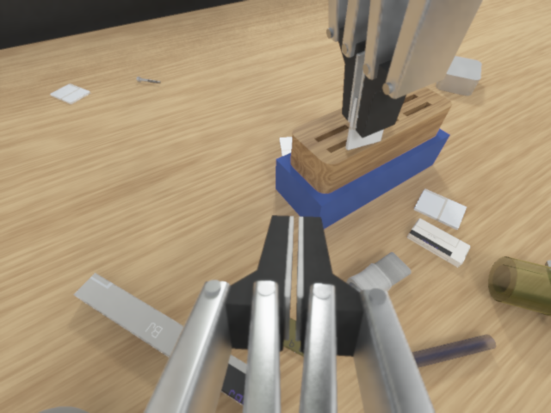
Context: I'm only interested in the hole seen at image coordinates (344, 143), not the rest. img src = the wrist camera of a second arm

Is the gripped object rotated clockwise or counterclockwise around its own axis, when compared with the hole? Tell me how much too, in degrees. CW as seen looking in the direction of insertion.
clockwise, 10.3 degrees

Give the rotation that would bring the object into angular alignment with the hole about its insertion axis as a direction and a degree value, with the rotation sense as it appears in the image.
anticlockwise 10.3 deg

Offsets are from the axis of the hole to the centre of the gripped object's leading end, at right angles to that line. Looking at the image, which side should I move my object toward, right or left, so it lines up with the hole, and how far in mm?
Left, 10.9 mm

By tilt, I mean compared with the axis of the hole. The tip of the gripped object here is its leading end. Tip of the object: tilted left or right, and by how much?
Right by 3.4°

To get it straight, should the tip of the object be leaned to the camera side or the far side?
Lean it 5.8° to the far side.

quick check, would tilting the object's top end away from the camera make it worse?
yes

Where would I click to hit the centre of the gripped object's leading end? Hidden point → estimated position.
(363,144)

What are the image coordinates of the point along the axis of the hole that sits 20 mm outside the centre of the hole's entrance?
(351,115)

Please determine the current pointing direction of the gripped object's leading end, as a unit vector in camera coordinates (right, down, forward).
[0.01, 0.71, 0.71]

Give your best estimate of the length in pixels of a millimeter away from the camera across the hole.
1.0

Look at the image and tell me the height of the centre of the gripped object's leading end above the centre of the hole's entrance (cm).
0.05 cm

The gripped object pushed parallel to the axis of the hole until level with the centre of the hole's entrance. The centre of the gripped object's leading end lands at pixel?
(363,145)
